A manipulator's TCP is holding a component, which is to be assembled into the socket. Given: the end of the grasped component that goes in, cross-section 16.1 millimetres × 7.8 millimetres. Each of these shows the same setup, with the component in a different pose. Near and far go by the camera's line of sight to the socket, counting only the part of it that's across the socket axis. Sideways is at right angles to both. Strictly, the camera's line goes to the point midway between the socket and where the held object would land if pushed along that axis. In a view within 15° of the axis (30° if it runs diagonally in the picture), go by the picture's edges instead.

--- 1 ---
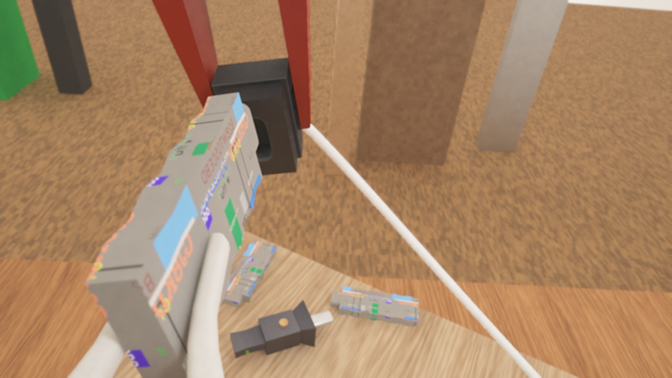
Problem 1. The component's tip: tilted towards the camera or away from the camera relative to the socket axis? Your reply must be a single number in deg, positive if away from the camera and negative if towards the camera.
8
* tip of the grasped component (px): (242, 126)
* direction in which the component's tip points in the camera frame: [0.03, -0.54, 0.84]

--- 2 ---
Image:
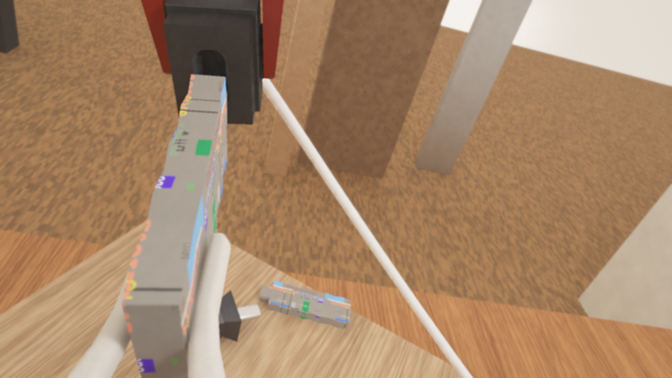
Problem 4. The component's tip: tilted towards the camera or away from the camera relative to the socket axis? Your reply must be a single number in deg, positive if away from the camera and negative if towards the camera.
1
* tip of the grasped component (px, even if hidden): (213, 105)
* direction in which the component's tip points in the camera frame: [-0.09, -0.64, 0.76]

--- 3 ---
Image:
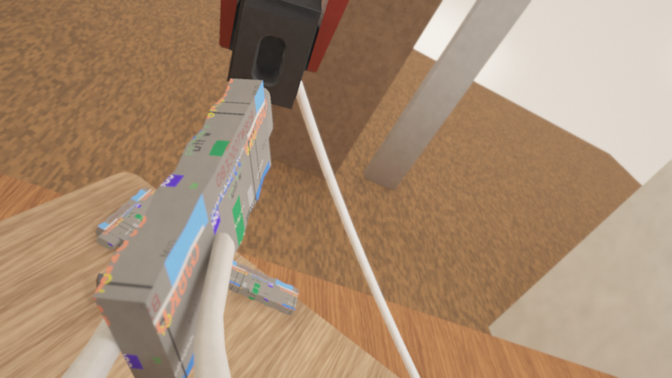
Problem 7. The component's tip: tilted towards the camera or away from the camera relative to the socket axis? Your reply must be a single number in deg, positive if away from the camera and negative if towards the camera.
1
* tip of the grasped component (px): (259, 109)
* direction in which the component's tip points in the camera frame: [0.11, -0.62, 0.77]

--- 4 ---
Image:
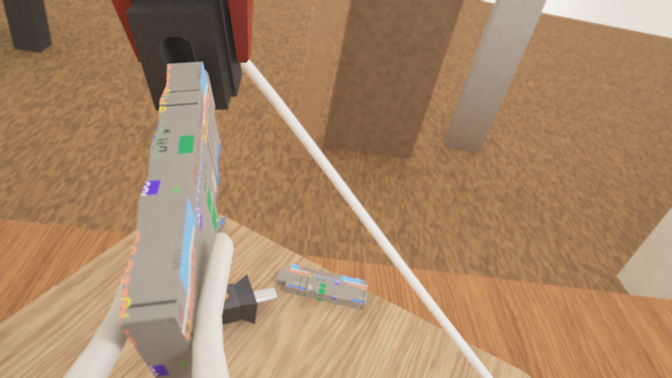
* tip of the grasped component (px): (198, 89)
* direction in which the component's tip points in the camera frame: [-0.14, -0.71, 0.69]

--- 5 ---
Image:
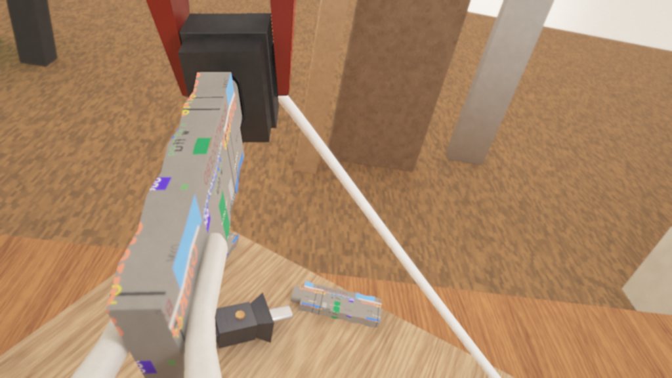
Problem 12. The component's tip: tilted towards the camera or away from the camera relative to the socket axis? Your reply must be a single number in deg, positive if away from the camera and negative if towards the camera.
0
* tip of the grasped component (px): (227, 101)
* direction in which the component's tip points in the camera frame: [-0.03, -0.66, 0.75]

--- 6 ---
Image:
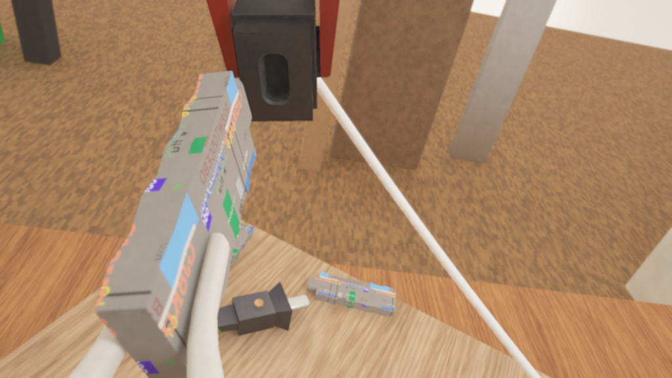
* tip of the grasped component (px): (235, 101)
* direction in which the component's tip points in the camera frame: [0.00, -0.66, 0.75]

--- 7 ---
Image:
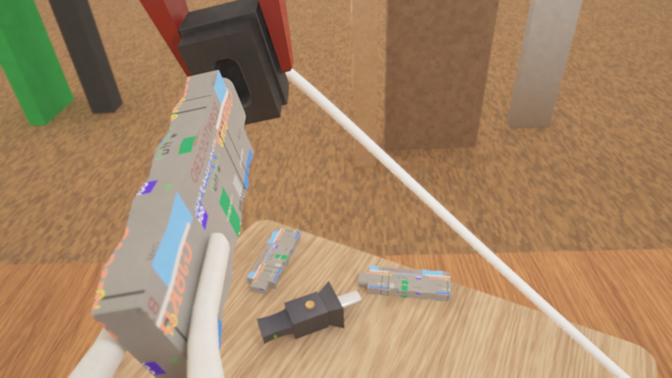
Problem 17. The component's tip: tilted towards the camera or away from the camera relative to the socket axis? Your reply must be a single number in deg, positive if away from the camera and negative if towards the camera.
0
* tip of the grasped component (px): (227, 101)
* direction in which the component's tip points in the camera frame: [-0.03, -0.66, 0.75]

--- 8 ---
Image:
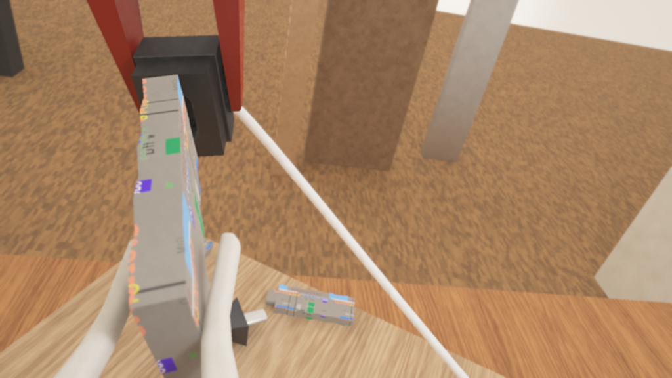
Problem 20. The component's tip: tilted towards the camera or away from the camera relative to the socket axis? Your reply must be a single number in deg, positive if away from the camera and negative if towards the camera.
5
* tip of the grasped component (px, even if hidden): (172, 106)
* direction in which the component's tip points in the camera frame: [-0.27, -0.63, 0.73]
